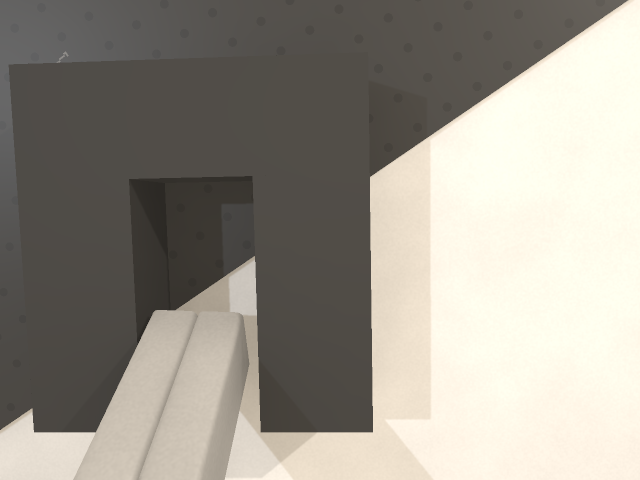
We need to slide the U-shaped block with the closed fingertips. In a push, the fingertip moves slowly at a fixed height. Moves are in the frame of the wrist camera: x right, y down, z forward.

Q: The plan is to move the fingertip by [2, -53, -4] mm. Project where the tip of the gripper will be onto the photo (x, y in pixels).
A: [208, 132]

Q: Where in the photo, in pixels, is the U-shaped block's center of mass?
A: [206, 229]

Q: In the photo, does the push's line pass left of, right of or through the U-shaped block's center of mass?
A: Through it

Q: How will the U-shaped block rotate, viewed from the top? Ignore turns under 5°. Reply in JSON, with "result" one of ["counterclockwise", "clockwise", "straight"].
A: {"result": "straight"}

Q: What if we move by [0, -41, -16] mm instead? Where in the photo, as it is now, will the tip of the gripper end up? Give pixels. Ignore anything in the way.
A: [186, 171]

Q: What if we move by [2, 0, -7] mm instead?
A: [205, 344]

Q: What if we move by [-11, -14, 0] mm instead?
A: [161, 283]

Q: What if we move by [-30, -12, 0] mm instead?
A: [88, 293]
